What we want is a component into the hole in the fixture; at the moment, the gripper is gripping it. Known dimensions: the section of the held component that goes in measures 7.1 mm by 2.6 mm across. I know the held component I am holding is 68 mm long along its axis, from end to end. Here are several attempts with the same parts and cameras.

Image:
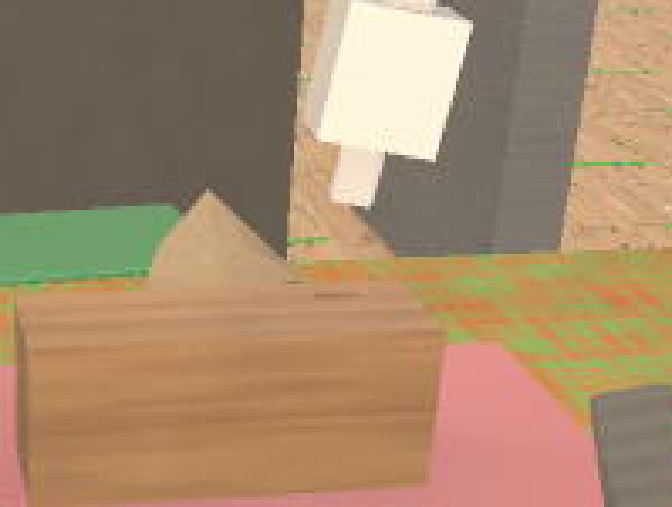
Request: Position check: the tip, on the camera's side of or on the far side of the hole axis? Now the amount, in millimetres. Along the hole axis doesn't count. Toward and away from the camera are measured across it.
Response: 1.3 mm to the camera's side
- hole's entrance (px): (336, 295)

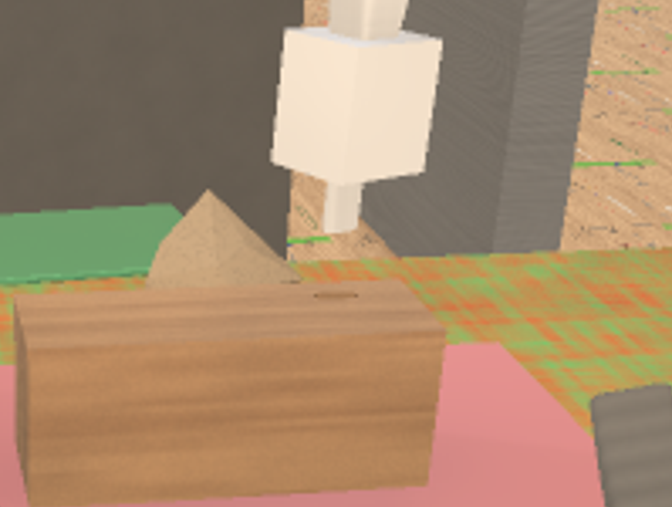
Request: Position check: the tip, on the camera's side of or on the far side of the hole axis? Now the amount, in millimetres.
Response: 1.6 mm to the far side
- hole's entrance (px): (336, 295)

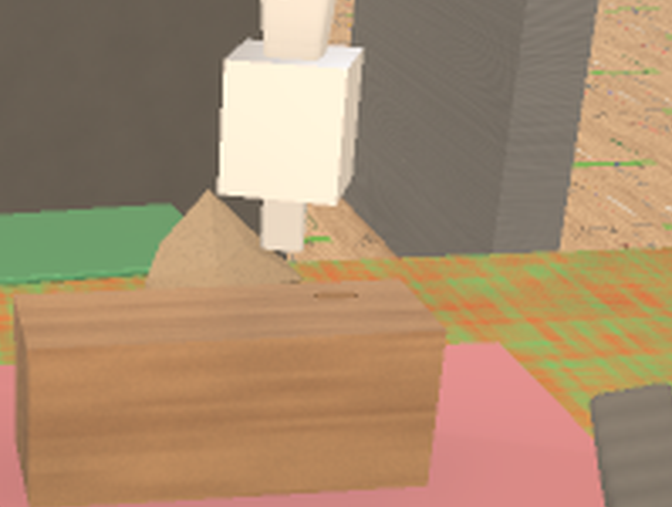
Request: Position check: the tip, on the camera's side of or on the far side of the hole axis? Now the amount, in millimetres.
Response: 2.9 mm to the camera's side
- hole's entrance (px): (336, 295)

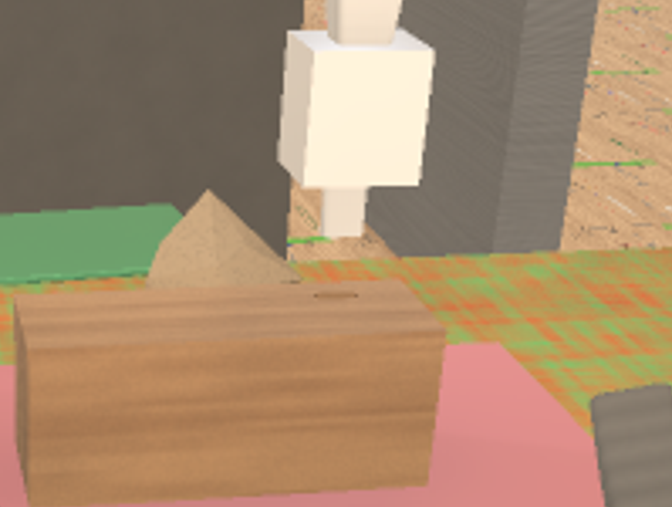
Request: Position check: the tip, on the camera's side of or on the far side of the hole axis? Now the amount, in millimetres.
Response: 0.0 mm
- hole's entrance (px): (336, 295)

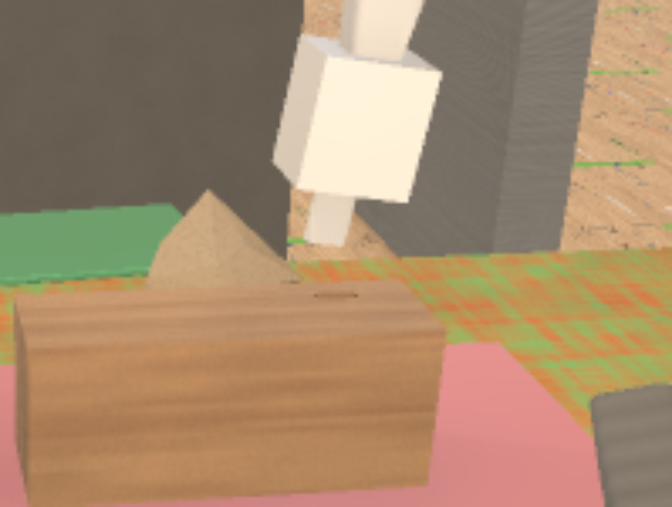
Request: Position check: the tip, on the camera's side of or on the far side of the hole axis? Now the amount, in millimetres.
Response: 2.7 mm to the far side
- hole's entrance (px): (336, 295)

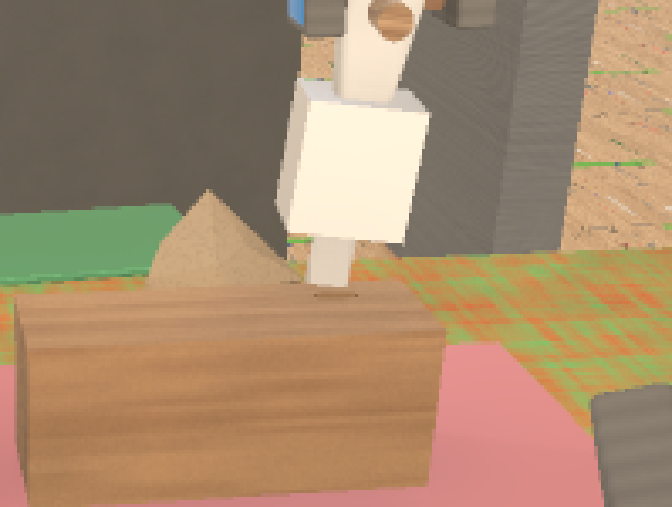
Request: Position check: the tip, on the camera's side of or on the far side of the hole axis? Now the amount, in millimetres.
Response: 0.2 mm to the far side
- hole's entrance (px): (336, 295)

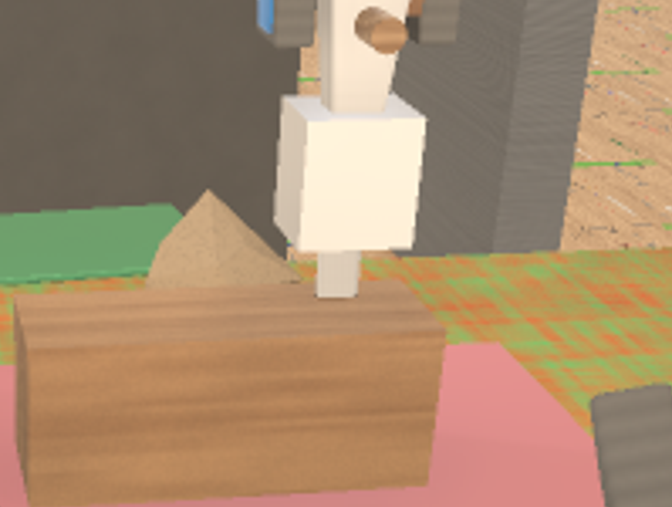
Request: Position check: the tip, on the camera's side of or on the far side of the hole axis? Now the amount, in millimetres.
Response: 0.0 mm
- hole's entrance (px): (336, 295)

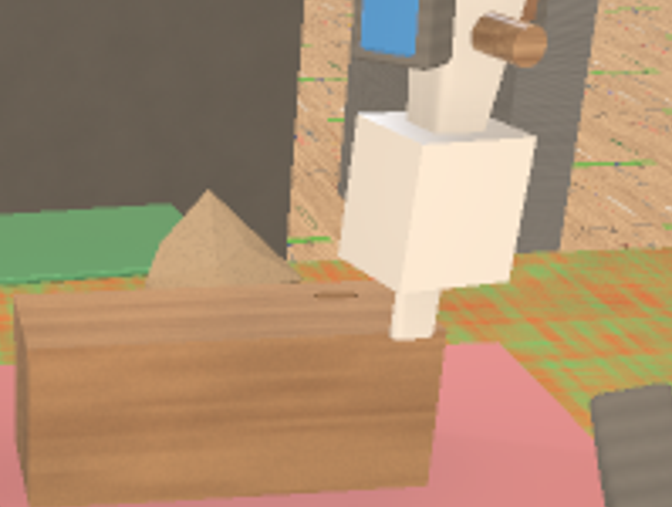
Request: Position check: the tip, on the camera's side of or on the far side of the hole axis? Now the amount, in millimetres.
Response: 28.1 mm to the camera's side
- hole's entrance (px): (336, 295)
